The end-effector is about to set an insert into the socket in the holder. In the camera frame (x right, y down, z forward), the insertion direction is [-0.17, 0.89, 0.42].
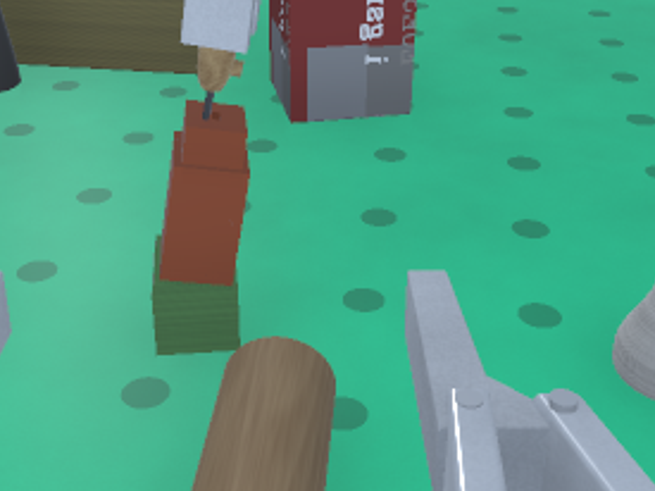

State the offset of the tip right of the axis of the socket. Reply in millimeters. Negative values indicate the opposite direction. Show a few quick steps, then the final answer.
Tip at [206, 115], socket at [216, 116]
Gap along the axis ≈ 0.6 mm
Pushed straight in, it lands at [206, 117]
Its miss has a component of 9.6 px left
Scale that way ≈ 3.88 px/mm
Offset = 9.6 / 3.88 = 2.5 mm
Final answer: -2.5

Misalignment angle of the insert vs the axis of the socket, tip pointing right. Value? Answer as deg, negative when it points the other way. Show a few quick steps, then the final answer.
Tip at [206, 115]
10 mm back along its center line: [212, 82]
If it were straight, that would be at [211, 79]
The difference has a component of 1.2 px right
At about 3.98 px/mm, that's 1.2 / 3.98 = 0.3 mm
Its rear end leans asin(0.3 / 10) = 2° that way, so its tip points left
Final answer: -2

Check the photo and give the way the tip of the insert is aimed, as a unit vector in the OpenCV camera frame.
[-0.20, 0.79, 0.58]

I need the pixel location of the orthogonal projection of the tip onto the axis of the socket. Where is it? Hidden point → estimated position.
[216, 114]
